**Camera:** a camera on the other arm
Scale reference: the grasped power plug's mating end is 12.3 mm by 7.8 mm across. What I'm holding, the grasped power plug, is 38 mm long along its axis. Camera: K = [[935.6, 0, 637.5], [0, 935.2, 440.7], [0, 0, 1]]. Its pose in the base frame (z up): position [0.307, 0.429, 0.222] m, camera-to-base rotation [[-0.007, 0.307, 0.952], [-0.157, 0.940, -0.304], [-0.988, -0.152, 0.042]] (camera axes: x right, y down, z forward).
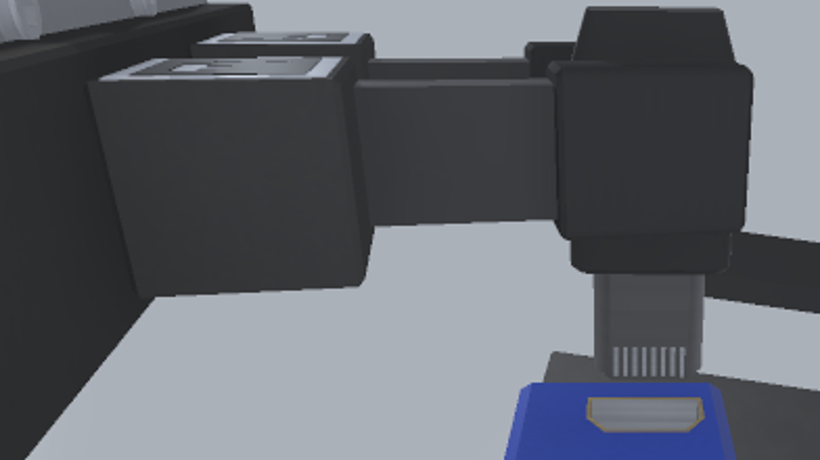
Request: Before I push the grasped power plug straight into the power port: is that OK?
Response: Yes. It's lined up and straight, so guide it straight in.

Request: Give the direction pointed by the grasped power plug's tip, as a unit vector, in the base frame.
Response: [0.71, 0.70, -0.11]

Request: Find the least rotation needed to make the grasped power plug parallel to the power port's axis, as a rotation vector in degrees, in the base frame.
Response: [0, 0, 0]

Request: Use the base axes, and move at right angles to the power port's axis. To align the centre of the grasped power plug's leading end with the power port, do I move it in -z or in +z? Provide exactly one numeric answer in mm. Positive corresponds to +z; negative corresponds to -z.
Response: +0.2

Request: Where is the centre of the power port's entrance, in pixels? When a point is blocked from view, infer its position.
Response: (645, 414)

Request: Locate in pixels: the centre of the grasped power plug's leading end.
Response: (647, 367)

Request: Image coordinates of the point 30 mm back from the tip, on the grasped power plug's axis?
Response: (652, 92)

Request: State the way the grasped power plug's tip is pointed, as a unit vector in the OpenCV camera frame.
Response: [-0.01, 0.89, 0.46]

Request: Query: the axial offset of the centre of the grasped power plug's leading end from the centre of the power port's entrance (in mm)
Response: 6.1 mm

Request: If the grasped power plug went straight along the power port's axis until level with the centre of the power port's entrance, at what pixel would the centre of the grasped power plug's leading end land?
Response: (646, 414)
